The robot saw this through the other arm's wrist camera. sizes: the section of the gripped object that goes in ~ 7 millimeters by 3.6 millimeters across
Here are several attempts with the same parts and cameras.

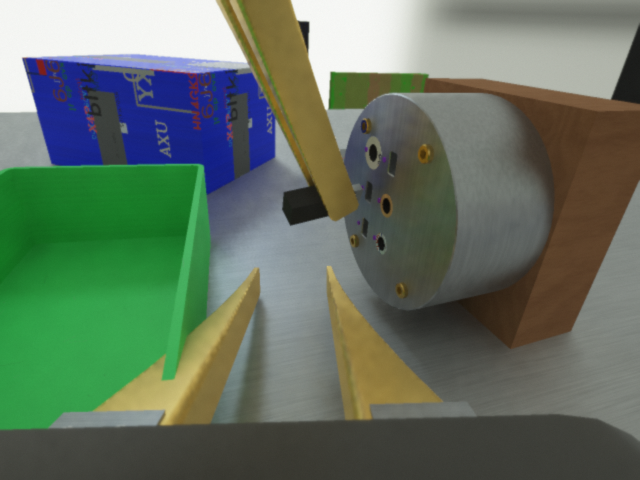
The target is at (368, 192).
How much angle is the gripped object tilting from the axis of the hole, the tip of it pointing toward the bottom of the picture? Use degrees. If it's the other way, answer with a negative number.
-7

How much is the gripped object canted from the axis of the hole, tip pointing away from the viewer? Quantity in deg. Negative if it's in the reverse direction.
1

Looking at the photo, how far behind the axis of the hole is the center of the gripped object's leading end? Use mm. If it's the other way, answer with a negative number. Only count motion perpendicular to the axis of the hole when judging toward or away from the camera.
3.6
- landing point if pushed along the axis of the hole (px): (364, 191)

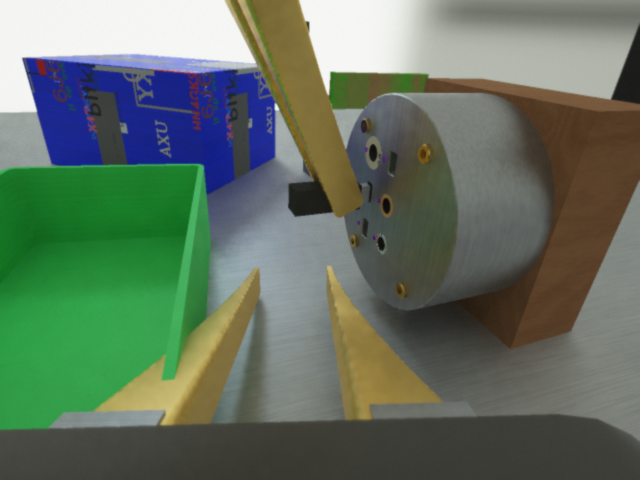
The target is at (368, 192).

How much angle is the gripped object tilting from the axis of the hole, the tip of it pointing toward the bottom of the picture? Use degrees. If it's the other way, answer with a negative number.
0

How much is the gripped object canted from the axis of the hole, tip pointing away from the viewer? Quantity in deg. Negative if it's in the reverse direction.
0

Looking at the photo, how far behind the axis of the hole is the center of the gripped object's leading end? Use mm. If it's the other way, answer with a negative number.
0.0
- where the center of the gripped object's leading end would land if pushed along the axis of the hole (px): (368, 192)

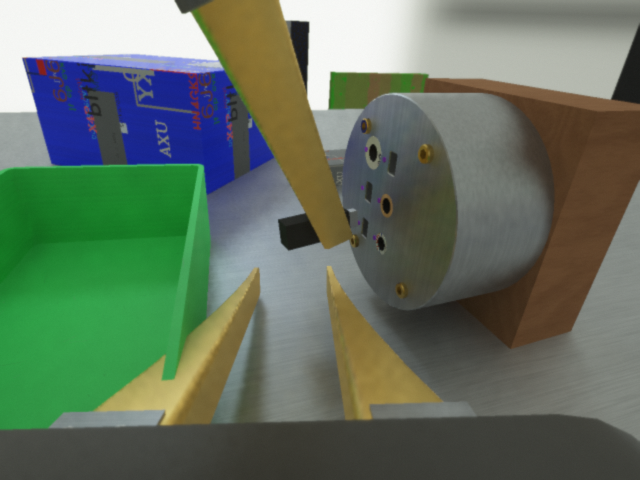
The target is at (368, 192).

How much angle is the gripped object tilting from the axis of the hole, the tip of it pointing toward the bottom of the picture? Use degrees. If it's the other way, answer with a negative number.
-6

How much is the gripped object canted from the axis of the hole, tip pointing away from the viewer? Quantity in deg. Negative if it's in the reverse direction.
2

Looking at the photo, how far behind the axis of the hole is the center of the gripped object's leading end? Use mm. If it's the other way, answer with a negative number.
4.4
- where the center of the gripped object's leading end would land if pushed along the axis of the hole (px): (366, 215)

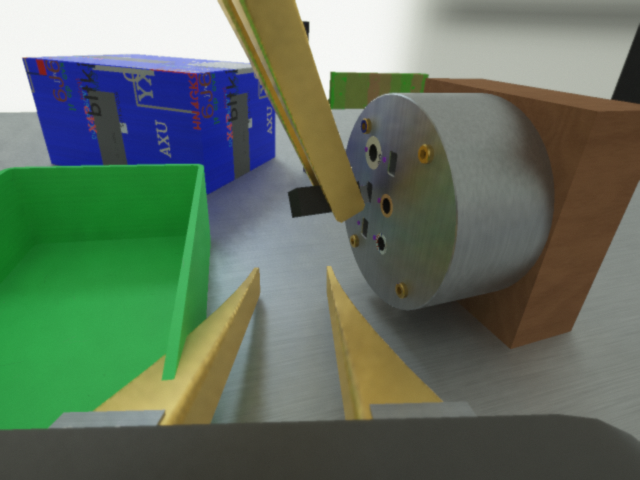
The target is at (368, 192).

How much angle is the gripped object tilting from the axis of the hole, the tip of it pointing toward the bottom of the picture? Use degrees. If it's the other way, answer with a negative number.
-1

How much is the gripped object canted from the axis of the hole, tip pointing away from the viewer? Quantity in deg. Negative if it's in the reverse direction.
8

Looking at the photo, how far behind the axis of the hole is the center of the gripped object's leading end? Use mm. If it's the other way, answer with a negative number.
1.2
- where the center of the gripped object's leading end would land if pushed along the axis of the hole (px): (367, 194)

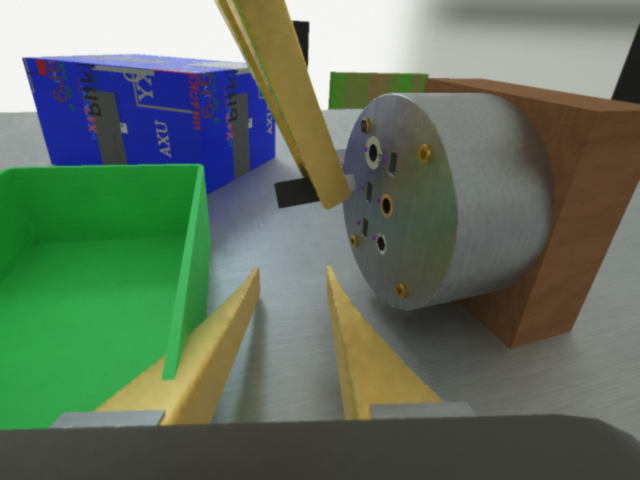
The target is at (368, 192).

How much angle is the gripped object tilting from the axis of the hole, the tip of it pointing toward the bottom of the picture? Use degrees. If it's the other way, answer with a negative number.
-5

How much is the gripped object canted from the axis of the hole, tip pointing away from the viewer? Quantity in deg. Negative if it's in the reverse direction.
-6

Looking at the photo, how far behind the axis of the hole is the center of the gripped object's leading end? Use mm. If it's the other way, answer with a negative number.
5.2
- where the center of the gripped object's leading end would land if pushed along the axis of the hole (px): (362, 181)

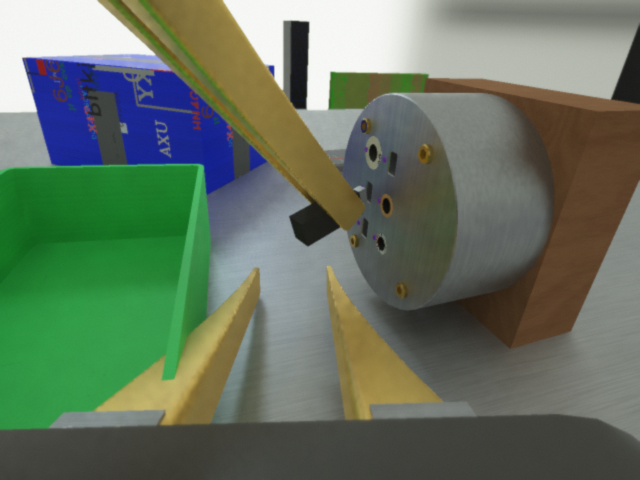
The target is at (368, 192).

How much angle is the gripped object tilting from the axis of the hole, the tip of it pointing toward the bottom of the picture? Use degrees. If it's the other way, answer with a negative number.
-21

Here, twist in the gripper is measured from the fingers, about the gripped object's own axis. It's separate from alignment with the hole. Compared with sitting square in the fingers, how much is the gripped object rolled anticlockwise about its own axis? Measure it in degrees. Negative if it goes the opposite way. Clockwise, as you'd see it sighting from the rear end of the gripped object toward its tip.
0

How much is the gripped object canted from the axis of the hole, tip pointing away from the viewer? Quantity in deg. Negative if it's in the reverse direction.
6

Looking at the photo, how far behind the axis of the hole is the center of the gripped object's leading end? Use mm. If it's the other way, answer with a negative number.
-1.3
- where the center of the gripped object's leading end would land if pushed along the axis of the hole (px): (370, 193)

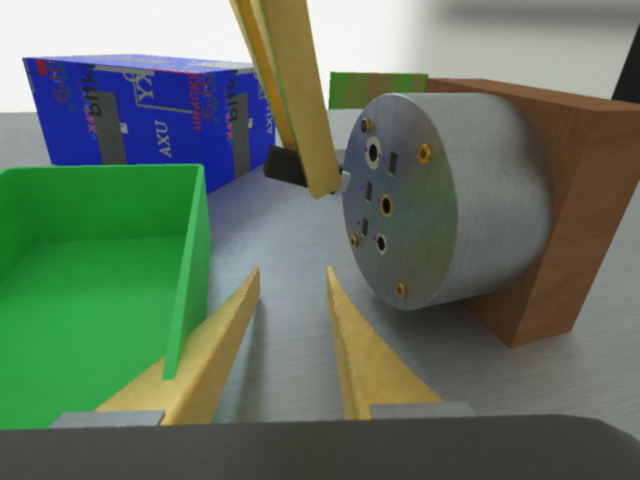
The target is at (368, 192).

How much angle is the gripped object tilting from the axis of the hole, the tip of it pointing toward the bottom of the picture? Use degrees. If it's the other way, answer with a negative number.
19

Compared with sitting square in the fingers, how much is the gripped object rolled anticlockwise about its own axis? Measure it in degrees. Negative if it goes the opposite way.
-2

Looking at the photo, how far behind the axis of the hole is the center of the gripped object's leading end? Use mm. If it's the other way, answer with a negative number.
-3.2
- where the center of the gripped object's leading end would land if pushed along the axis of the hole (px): (371, 180)

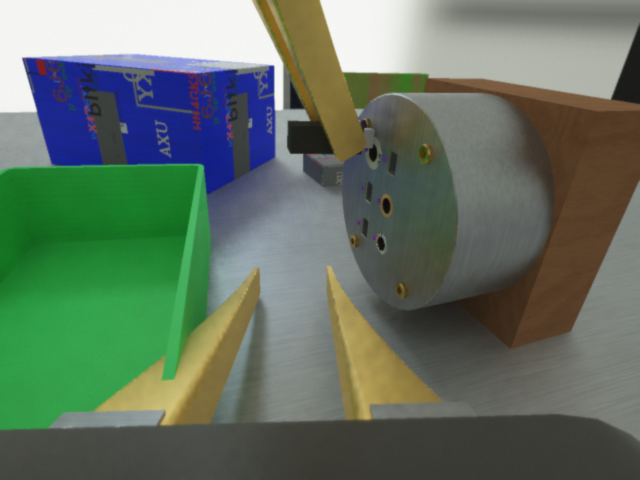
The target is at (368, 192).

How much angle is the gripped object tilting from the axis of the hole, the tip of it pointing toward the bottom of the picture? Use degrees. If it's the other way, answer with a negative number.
4

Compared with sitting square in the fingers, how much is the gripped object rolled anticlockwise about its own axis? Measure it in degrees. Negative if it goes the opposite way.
0

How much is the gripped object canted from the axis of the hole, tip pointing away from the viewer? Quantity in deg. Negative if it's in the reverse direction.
-8

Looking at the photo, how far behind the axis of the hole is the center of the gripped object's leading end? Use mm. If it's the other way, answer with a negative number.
-6.2
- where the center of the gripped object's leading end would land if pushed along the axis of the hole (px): (373, 138)
